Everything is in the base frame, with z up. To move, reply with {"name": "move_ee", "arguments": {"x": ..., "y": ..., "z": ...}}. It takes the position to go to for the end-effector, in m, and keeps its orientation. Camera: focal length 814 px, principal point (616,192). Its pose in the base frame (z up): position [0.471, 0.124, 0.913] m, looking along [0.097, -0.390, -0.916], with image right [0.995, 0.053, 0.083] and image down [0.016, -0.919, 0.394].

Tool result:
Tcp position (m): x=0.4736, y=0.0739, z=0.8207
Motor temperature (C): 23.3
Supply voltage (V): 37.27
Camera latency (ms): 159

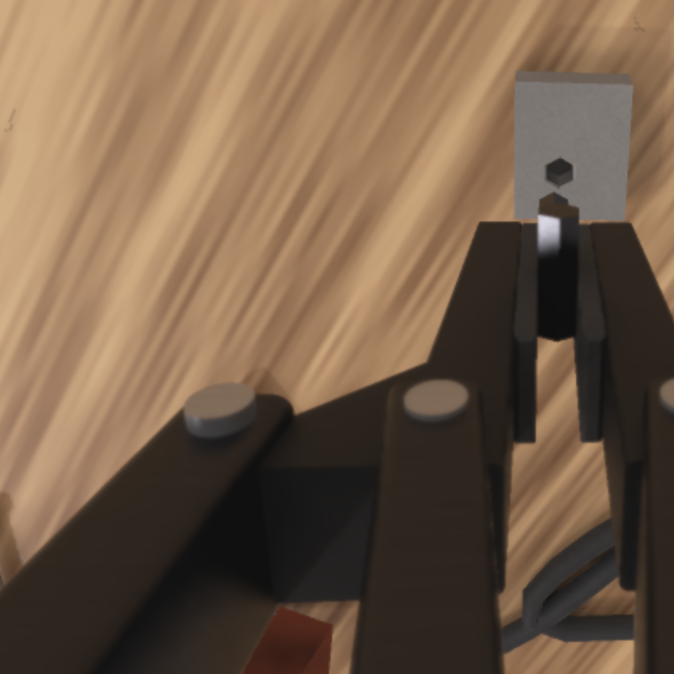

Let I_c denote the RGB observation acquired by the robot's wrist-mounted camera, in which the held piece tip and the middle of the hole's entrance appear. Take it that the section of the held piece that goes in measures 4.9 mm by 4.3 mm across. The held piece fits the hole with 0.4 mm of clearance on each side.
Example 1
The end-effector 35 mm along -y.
{"name": "move_ee", "arguments": {"x": 0.4736, "y": 0.0389, "z": 0.8207}}
